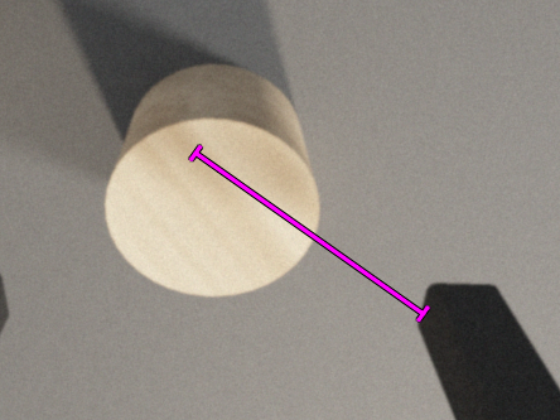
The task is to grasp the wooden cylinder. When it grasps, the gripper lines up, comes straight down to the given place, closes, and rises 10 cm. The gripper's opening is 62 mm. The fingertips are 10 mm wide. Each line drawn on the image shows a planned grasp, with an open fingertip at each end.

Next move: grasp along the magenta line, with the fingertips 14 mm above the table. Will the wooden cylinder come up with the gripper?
No.
